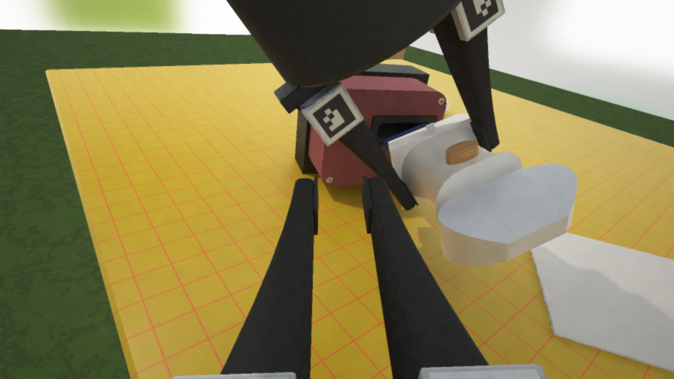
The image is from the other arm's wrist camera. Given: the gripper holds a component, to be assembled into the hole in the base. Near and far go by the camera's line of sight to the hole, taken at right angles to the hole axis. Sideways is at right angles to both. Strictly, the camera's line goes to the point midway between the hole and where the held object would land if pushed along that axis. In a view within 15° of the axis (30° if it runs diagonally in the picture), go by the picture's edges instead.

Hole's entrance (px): (403, 131)
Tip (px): (404, 135)
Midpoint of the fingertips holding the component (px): (449, 174)
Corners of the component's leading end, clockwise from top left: (382, 140), (424, 122), (425, 131), (383, 148)
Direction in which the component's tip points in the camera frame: [-0.31, -0.49, 0.81]
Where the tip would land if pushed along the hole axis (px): (403, 135)
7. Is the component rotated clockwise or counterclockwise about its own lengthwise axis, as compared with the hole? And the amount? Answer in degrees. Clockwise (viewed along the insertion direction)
22° counterclockwise
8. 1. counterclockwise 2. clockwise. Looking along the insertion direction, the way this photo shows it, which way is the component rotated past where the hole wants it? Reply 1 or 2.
1
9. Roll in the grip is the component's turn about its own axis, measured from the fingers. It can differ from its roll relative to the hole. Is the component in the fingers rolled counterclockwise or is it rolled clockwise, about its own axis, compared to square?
Clockwise
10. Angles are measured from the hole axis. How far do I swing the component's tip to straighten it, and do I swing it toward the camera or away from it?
2°, toward the camera
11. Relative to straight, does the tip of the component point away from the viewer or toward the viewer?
away
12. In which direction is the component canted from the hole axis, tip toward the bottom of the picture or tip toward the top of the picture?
Down
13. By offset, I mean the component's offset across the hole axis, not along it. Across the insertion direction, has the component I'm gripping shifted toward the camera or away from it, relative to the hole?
It has shifted away from the camera.
